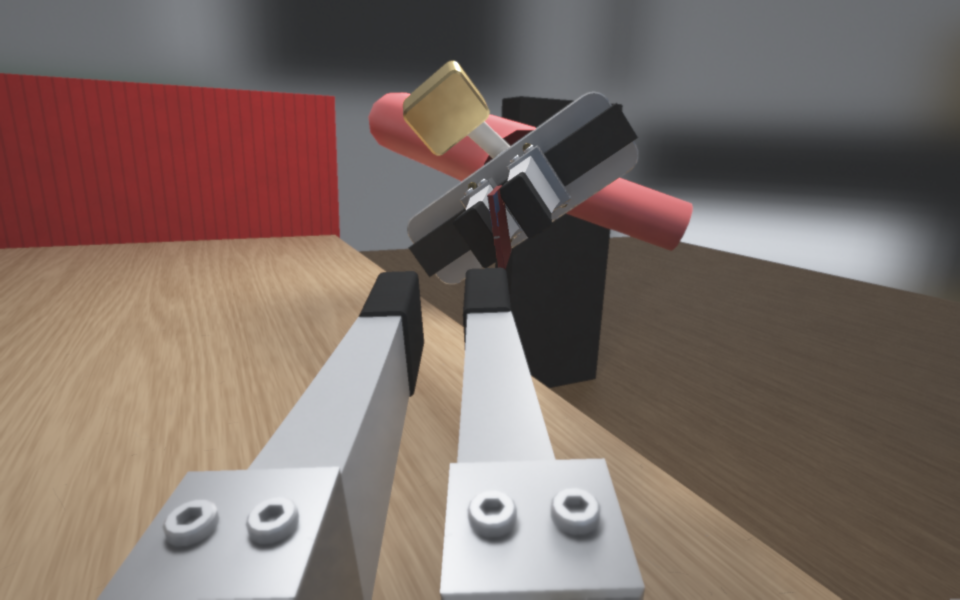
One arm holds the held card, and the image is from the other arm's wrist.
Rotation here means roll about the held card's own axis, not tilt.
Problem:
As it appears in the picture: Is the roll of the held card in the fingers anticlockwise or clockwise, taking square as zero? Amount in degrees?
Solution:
26° clockwise
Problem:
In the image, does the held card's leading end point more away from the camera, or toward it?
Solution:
toward
